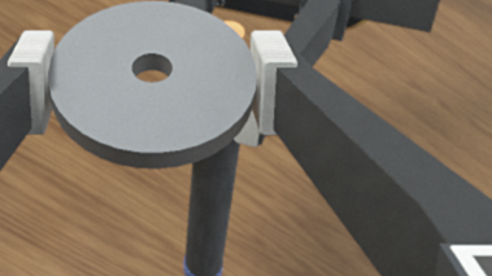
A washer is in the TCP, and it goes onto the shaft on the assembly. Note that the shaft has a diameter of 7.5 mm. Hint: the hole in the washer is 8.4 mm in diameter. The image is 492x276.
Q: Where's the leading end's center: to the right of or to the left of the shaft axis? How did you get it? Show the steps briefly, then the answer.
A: Leading end at (152, 84), shaft at (229, 31)
Gap along the axis ≈ 11.1 mm
Pushed straight on, it lands at (151, 118)
Its miss has a component of 71.3 px to the left
Scale that way ≈ 4.23 px/mm
Offset = 71.3 / 4.23 = 16.9 mm
Answer: Left
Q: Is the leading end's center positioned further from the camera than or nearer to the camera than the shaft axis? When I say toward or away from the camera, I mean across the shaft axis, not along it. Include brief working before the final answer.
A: Leading end at (152, 84), shaft at (229, 31)
Gap along the axis ≈ 11.1 mm
Pushed straight on, it lands at (151, 118)
Its miss has a component of 93.5 px nearer to the camera
Scale that way ≈ 3.08 px/mm
Offset = 93.5 / 3.08 = 30.4 mm
Answer: Nearer
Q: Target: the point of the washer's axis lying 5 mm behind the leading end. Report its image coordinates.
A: (152, 68)
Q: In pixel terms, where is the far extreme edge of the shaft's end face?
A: (229, 21)
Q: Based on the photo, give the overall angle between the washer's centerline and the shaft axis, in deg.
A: 1
